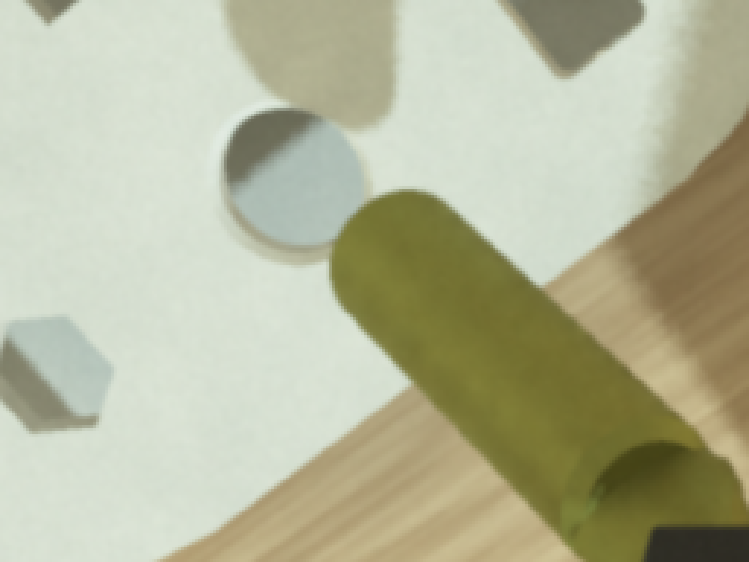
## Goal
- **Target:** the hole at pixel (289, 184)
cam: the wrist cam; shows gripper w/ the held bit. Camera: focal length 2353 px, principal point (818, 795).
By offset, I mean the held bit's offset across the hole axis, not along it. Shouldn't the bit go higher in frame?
Yes
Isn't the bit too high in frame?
No
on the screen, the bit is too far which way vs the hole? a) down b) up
a
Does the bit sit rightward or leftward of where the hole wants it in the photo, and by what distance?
Rightward, 9 mm
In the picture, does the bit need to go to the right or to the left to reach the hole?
It needs to go to the left.
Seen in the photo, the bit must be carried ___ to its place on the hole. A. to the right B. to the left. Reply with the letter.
B
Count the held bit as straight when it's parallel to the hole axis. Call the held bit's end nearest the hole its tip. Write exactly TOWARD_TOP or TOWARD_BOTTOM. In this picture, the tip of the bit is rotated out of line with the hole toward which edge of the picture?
TOWARD_TOP
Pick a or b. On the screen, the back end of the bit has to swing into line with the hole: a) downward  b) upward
b
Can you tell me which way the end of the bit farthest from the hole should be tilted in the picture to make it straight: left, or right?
Left
